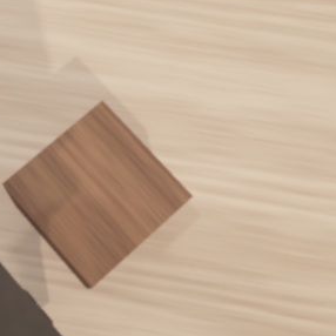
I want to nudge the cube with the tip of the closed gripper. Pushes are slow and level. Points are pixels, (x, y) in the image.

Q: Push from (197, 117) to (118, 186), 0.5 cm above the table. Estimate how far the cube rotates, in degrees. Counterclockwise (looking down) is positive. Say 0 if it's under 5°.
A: 0
